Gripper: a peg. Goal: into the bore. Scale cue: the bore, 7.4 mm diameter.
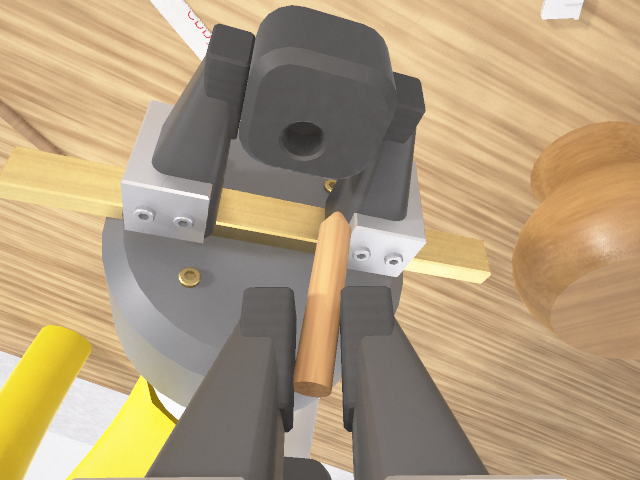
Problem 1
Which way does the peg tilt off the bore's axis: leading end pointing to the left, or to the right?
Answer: Right
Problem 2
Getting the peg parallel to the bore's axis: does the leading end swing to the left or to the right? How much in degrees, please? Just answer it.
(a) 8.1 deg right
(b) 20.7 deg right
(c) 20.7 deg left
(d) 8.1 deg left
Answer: d
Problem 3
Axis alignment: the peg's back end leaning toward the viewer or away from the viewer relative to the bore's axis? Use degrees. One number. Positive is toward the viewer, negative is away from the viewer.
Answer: -2.2
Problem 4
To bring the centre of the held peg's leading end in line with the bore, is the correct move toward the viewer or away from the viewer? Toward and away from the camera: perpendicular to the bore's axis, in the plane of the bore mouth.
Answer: Toward
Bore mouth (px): (303, 141)
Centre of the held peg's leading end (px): (337, 215)
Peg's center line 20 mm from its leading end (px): (323, 310)
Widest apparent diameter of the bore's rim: 43 px
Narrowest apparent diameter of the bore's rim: 34 px
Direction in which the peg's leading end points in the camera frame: [0.14, -0.78, 0.61]
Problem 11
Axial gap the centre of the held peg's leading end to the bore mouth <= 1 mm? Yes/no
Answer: No
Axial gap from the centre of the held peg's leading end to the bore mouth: 6.2 mm
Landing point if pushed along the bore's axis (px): (336, 191)
